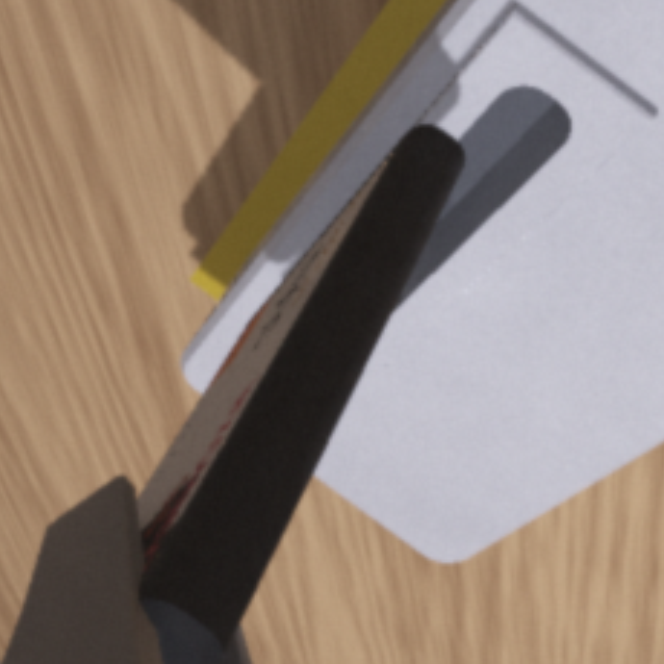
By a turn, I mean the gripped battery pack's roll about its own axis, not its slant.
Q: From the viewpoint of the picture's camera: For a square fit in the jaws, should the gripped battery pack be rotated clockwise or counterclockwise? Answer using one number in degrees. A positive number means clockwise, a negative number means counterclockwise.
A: 21
